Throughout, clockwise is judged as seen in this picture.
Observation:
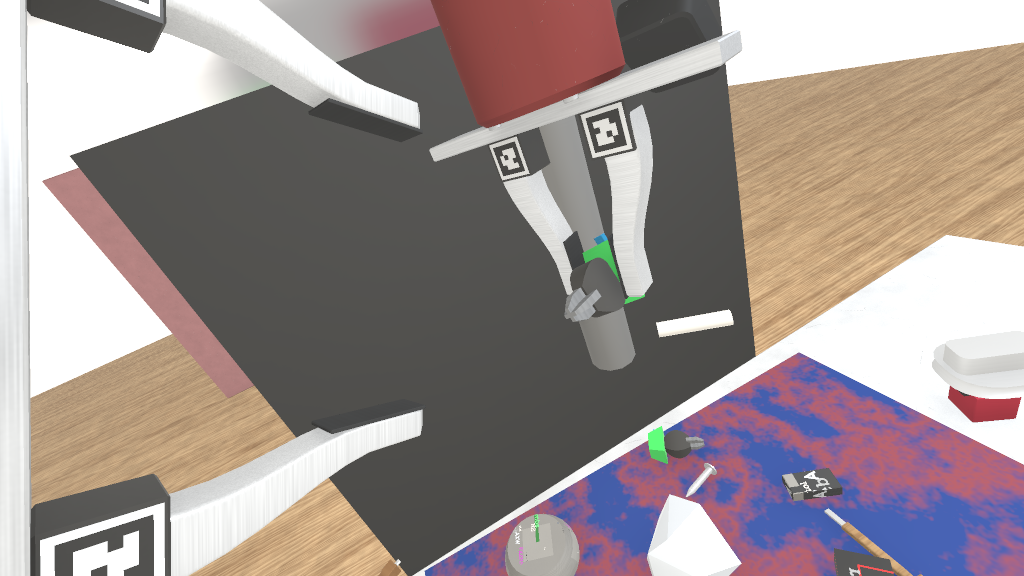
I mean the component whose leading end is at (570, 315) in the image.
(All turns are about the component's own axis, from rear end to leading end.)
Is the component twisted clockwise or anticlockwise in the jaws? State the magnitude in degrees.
anticlockwise, 21°
